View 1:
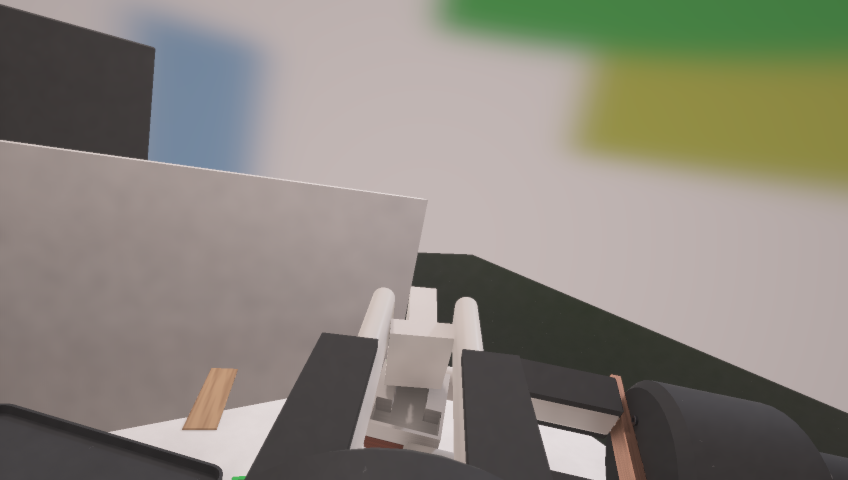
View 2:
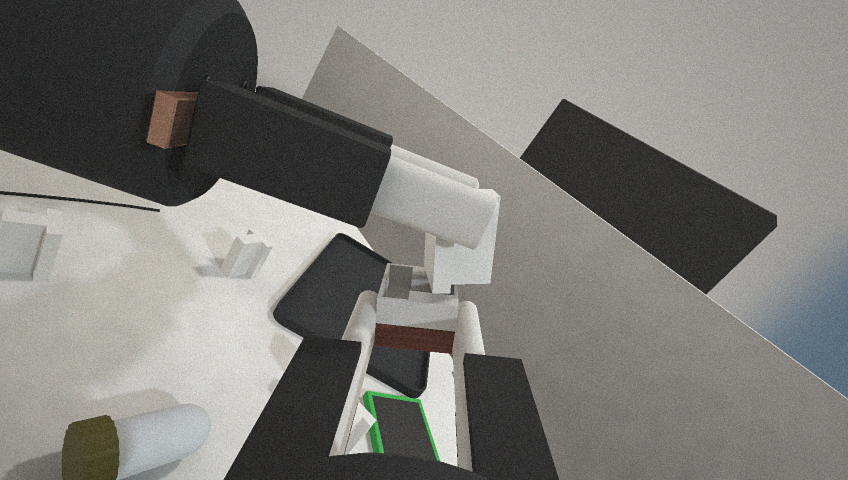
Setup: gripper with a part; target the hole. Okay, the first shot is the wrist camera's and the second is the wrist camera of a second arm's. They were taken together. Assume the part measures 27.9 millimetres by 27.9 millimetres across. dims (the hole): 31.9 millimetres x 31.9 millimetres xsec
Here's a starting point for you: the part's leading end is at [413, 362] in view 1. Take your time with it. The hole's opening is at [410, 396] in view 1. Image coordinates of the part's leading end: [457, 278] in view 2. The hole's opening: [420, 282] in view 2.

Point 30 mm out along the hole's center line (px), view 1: [418, 358]
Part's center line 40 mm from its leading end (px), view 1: [422, 312]
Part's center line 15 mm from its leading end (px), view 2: [460, 248]
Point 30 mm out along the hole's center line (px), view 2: [426, 222]
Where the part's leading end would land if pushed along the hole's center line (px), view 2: [456, 284]
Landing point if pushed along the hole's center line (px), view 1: [412, 366]

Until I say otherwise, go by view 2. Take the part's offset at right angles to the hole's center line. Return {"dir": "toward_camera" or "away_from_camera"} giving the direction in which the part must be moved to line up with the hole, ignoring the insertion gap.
{"dir": "toward_camera"}

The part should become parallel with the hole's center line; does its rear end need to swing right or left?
Right

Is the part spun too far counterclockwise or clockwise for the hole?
Counterclockwise

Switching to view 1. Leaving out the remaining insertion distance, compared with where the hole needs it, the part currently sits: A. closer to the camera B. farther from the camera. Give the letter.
B
